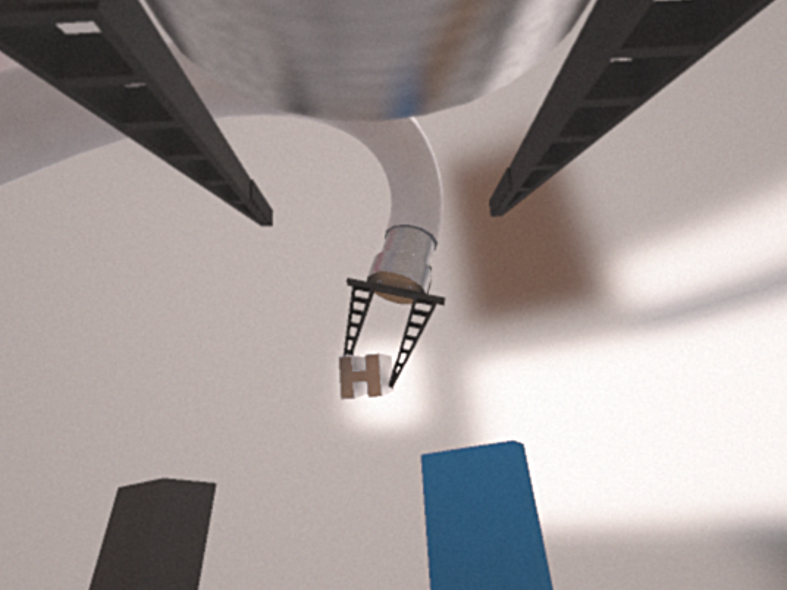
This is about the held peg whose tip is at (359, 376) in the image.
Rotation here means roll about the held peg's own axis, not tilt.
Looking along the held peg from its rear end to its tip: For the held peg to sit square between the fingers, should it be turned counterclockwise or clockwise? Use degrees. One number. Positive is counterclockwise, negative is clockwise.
18
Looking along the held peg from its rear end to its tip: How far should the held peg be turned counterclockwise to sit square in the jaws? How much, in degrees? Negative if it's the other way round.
18
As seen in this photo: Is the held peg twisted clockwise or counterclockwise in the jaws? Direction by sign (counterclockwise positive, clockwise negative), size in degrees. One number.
18
